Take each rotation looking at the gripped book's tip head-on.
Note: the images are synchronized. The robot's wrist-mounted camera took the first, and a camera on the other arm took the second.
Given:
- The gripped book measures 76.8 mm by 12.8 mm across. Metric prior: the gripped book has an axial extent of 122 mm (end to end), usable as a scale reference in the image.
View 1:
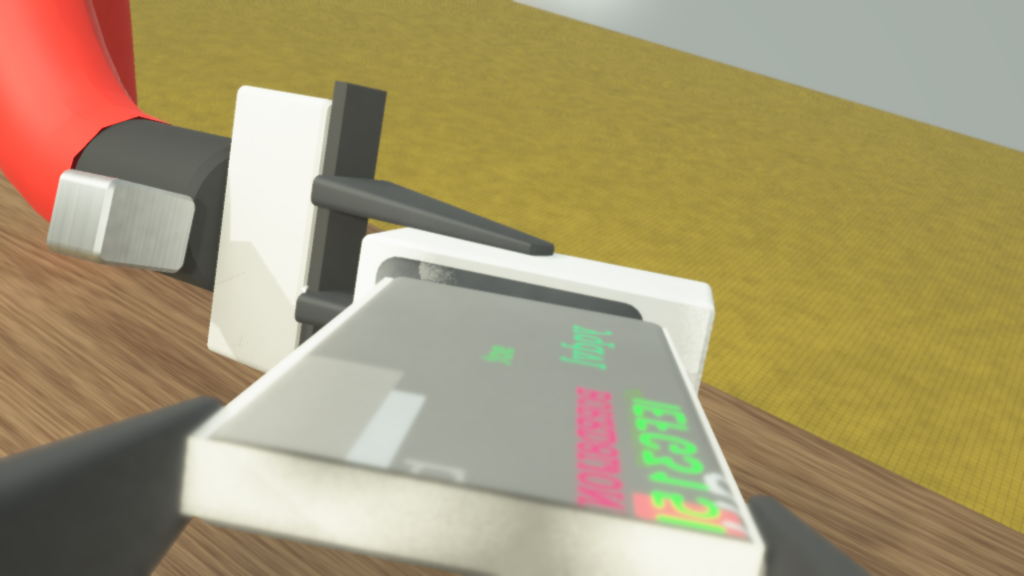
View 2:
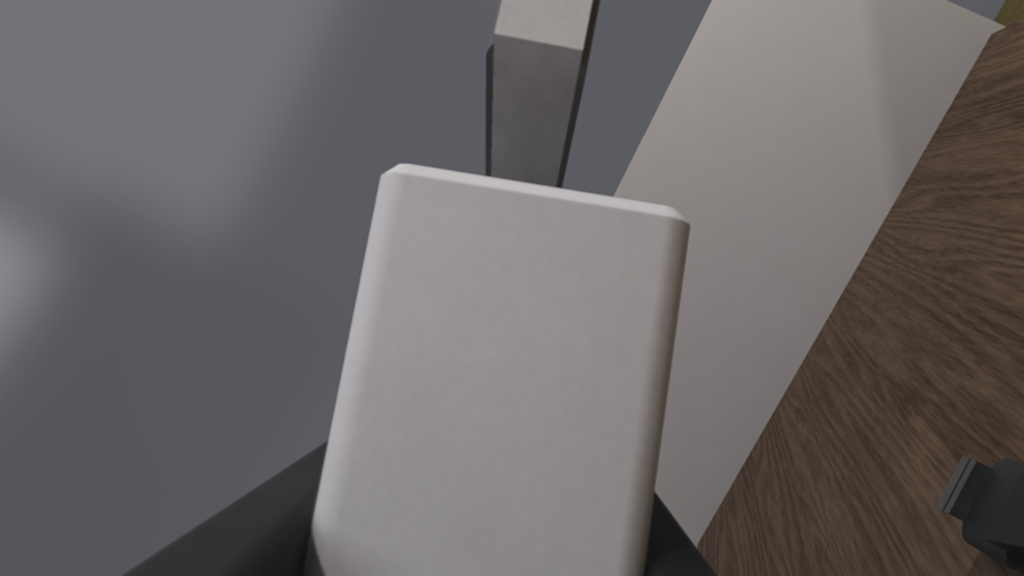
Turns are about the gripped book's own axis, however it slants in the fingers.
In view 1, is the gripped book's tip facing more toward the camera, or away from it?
away
